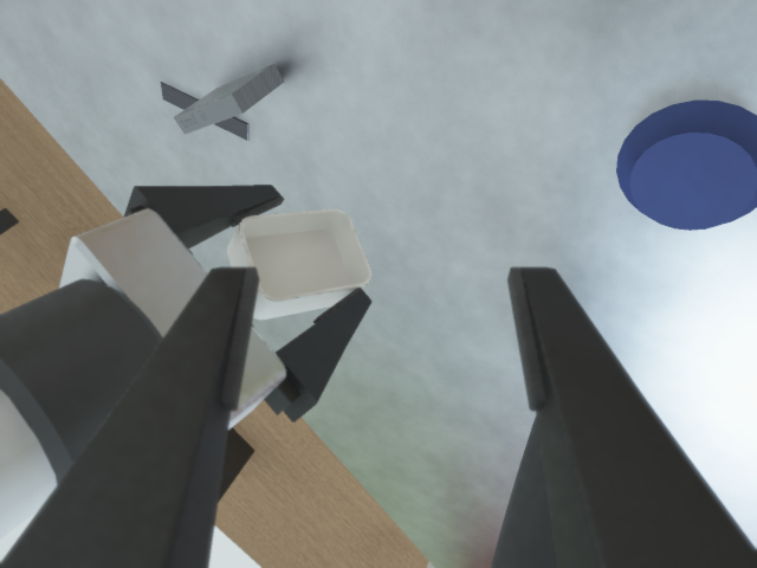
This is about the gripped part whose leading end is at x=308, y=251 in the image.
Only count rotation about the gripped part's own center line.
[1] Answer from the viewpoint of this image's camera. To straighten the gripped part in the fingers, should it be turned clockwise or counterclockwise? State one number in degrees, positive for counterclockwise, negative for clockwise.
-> 22.6
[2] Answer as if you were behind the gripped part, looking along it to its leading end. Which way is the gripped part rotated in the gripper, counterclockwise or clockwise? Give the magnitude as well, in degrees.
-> Counterclockwise, 22.6°
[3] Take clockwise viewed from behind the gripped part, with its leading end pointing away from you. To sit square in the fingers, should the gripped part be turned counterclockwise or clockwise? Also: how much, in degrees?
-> Clockwise, 22.6°
